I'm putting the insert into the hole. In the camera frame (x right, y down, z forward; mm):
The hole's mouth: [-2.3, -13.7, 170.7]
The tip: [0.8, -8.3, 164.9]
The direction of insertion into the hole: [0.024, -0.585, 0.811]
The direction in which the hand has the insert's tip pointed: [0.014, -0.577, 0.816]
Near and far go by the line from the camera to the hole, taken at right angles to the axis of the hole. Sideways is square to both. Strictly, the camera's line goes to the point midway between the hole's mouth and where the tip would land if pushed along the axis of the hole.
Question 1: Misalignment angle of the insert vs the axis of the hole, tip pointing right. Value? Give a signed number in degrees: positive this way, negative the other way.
-1
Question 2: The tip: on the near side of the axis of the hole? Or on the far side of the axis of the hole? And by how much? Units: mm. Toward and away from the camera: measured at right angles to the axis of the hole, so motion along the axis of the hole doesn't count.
Far side, 0.9 mm
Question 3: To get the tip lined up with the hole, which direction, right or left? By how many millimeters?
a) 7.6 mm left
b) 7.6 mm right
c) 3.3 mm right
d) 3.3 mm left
d
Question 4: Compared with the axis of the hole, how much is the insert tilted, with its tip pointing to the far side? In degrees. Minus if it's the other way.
+1
